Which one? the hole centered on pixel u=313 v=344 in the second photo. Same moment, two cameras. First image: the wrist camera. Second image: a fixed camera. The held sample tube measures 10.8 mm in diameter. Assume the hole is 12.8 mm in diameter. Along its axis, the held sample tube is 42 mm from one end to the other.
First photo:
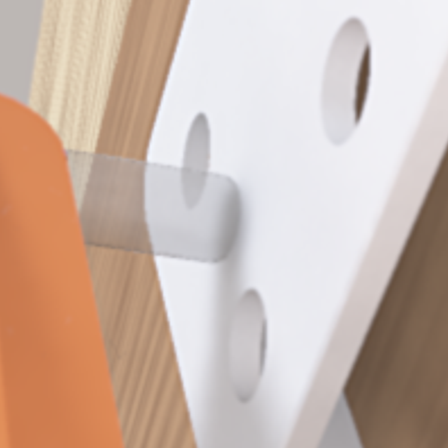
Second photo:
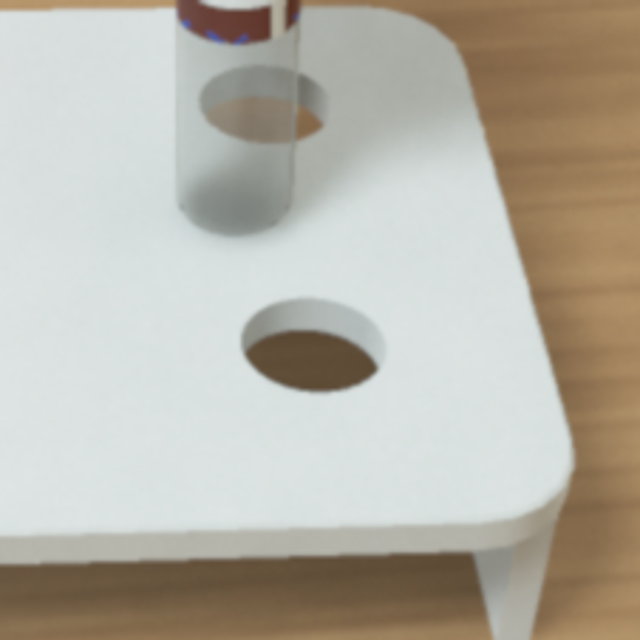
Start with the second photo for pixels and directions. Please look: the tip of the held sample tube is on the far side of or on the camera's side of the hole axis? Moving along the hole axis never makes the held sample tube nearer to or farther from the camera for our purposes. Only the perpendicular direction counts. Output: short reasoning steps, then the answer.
The second photo: leading end at [234, 203], hole at [313, 344]
The first photo: leading end at [225, 220], hole at [195, 160]
Let g be the gap along the axis, d the offset away from the second photo's camera, and s the offset to the right in the second photo
s ≈ -8.4 mm
In the second photo it looks 12.0 mm out along the axis: 0.77 g + 0.64 d + 0.01 s = 12.0
In the first photo it looks -4.3 mm out along the axis: 0.96 g - 0.19 d + 0.19 s = -4.3
Solving: g = 0.7 mm, d = 18.0 mm
So: Far side
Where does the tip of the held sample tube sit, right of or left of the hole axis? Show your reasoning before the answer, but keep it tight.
Leading end at [234, 203], hole at [313, 344]
Gap along the axis ≈ 0.8 mm
Pushed straight in, it lands at [233, 210]
Its miss has a component of 93.7 px left
Scale that way ≈ 11.17 px/mm
Offset = 93.7 / 11.17 = 8.4 mm
So: Left
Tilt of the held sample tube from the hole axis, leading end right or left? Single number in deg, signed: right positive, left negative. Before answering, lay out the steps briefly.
Leading end at [234, 203]
20 mm back along its center line: [237, 18]
If it were straight, that would be at [251, 18]
The difference has a component of 13.5 px left
At about 11.59 px/mm, that's 13.5 / 11.59 = 1.2 mm
Its back end leans asin(1.2 / 20) = 3° that way, so its leading end points right
So: 3
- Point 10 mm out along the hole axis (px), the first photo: [121, 152]
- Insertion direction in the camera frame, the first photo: [0.99, 0.11, 0.12]
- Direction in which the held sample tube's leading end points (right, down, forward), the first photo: [0.98, 0.15, 0.15]
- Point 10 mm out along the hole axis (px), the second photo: [324, 254]
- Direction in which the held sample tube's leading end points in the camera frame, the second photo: [0.03, 0.68, 0.74]
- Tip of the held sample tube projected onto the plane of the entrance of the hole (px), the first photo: [232, 220]
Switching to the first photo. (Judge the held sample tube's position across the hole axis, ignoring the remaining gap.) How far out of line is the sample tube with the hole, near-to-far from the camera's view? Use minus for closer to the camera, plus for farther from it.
-18.4 mm
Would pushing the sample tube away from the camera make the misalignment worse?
No
